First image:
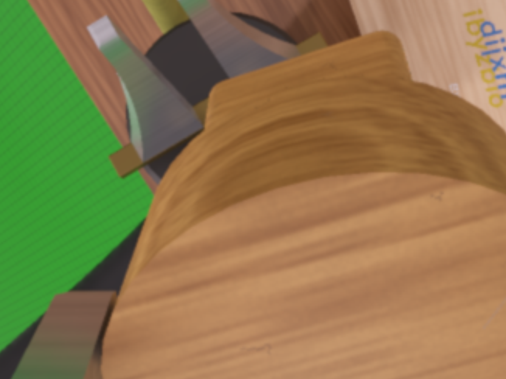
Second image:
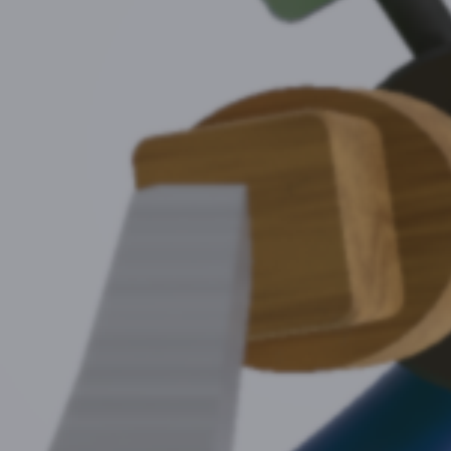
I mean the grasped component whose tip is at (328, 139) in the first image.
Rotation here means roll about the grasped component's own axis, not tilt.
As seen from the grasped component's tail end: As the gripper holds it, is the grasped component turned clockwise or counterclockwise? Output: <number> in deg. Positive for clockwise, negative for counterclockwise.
-17
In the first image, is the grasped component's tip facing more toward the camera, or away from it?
away
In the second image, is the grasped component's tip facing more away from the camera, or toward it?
toward
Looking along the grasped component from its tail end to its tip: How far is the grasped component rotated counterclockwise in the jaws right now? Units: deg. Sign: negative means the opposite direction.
17
